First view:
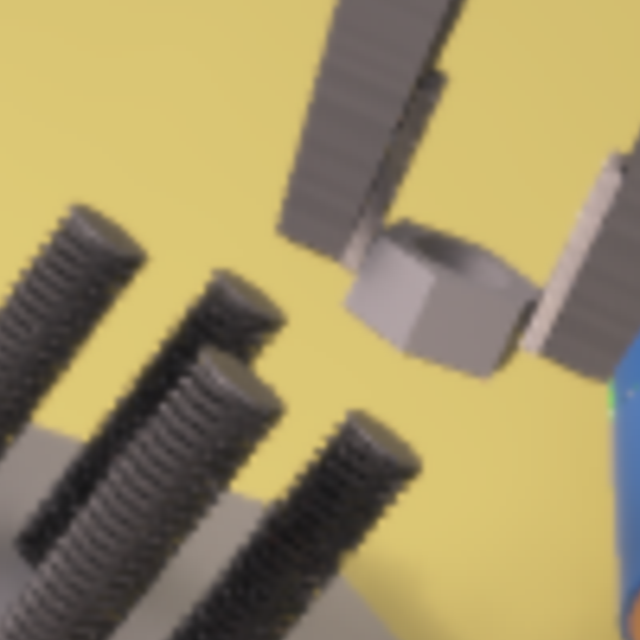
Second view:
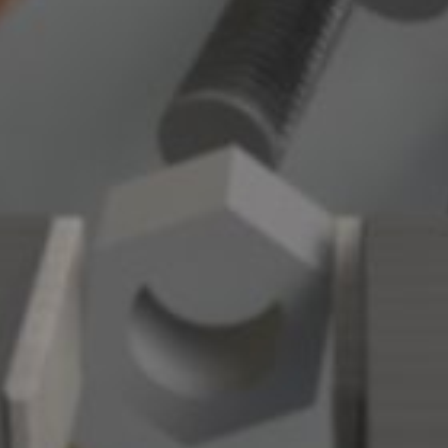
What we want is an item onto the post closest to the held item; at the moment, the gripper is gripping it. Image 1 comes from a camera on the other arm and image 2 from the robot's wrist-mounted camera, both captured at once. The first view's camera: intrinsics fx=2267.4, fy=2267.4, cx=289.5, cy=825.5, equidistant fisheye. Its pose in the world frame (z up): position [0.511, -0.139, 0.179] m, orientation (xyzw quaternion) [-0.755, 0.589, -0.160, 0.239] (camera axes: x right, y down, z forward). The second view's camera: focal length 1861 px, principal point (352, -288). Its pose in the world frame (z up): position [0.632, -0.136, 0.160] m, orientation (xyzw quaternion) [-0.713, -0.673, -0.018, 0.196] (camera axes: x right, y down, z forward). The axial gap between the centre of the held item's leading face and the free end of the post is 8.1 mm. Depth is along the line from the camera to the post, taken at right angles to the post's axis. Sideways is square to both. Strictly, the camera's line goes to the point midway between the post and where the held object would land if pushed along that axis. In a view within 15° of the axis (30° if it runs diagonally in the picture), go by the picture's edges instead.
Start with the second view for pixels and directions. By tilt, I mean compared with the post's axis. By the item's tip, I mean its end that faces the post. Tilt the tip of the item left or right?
Right
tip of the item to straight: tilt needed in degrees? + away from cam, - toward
-12°
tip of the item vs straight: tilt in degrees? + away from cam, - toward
+12°
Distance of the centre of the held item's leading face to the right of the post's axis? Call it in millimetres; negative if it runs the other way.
3
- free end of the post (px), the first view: (387, 437)
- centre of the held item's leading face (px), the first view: (427, 336)
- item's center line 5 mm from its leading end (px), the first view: (452, 280)
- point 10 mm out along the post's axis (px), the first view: (465, 340)
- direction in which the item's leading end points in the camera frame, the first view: [-0.38, 0.79, 0.49]
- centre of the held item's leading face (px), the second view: (215, 259)
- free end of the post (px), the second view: (215, 150)
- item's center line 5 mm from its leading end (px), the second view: (208, 309)
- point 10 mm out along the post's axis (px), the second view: (161, 253)
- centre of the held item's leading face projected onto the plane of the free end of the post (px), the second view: (256, 175)
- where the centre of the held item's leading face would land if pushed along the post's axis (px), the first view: (364, 414)
